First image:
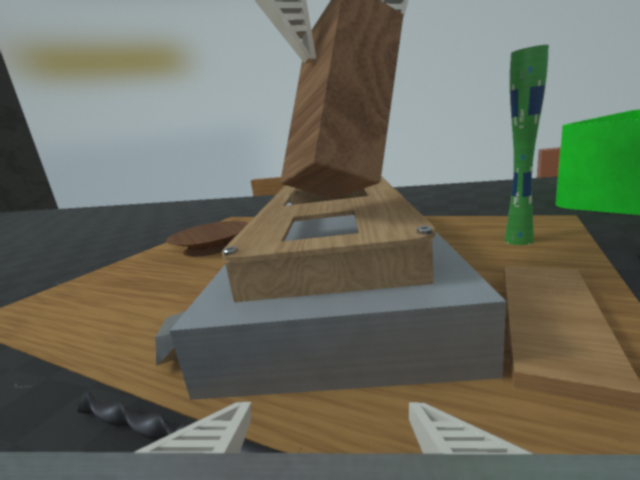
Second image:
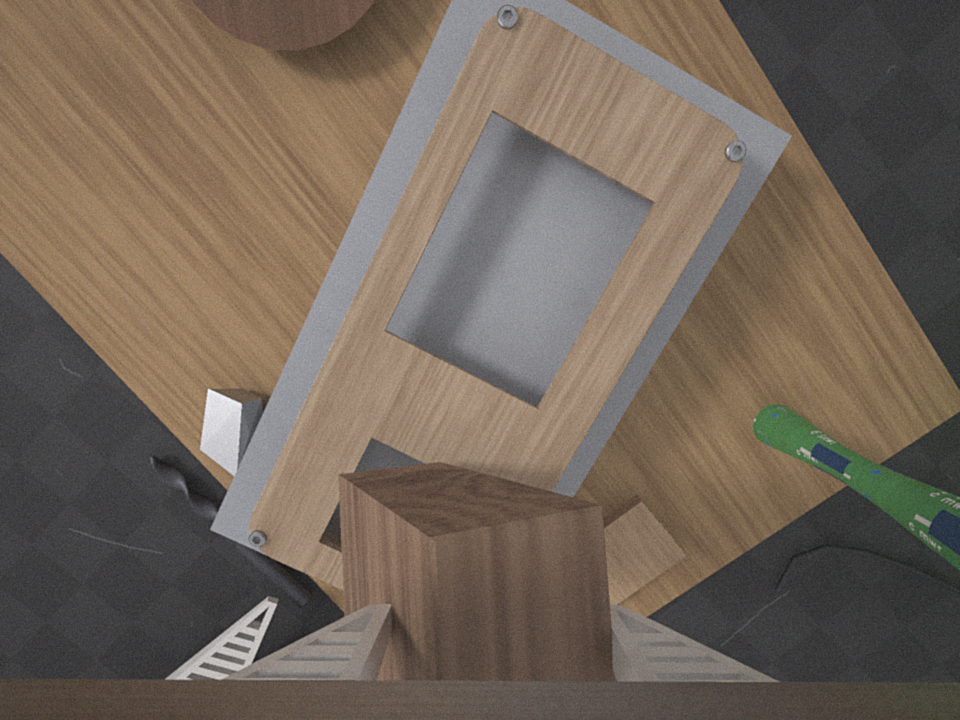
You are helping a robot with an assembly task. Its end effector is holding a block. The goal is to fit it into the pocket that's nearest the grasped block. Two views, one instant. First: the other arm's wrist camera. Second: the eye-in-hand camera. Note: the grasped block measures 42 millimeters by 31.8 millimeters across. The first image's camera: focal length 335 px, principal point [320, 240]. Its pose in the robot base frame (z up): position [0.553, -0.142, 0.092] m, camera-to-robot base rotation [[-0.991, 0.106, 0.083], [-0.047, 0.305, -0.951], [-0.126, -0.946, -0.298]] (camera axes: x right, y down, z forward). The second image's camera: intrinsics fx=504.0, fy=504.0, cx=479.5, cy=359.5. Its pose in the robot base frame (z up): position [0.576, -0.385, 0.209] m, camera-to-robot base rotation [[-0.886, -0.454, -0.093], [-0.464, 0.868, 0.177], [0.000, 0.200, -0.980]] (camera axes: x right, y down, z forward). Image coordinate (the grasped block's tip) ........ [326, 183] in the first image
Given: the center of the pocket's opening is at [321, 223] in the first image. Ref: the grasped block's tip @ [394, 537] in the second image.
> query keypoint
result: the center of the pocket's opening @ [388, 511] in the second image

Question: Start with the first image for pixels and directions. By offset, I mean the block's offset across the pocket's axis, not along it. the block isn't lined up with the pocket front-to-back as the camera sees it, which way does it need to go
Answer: forward, toward the camera

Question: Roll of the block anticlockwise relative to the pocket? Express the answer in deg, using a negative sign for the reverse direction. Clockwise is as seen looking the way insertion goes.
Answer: 27.8

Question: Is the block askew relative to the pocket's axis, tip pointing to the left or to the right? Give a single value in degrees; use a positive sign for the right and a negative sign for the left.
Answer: -15.8

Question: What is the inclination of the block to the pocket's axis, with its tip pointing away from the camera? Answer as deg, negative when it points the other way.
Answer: -25.7

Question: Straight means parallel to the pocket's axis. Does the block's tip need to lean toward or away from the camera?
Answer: It needs to lean away from the camera.
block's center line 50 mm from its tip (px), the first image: [341, 85]
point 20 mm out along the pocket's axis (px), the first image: [316, 181]
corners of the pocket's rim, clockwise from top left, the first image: [293, 216], [354, 210], [359, 233], [280, 241]
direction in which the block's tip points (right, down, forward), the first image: [-0.16, 0.98, -0.13]
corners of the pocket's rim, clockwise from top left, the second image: [371, 437], [459, 480], [403, 581], [318, 542]
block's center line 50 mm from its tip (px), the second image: [456, 590]
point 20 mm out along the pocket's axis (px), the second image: [376, 544]
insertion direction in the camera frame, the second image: [0.00, -0.20, 0.98]
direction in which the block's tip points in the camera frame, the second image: [-0.42, 0.09, 0.90]
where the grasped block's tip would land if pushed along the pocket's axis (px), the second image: [403, 508]
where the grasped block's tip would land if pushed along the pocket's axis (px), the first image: [330, 221]

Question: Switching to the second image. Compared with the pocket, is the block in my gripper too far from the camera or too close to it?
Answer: It's too close to the camera.

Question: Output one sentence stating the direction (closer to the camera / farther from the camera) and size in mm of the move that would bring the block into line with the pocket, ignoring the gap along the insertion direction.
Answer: Move it 2.8 mm farther from the camera.
